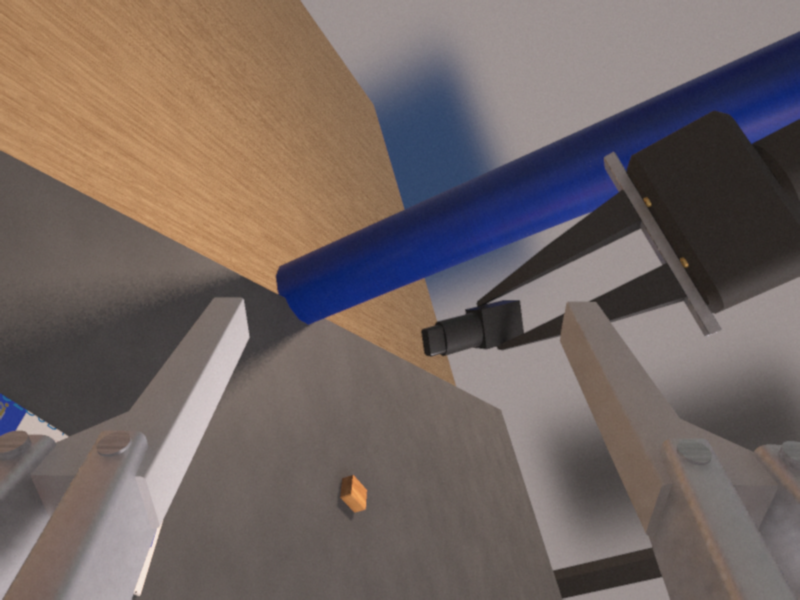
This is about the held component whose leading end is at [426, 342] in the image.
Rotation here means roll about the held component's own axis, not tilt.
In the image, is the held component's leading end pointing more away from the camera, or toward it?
Toward

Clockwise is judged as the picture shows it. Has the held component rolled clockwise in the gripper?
Yes
